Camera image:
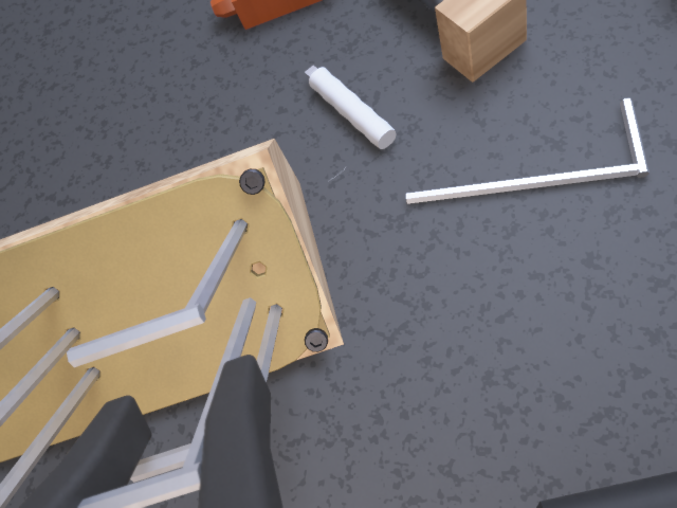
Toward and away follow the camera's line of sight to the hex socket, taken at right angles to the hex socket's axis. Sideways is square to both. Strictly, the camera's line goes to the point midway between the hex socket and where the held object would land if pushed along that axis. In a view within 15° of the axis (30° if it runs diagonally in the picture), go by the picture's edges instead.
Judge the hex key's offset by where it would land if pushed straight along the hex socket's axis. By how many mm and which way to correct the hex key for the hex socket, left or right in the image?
0.8 mm left
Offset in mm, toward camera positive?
-1.0 mm
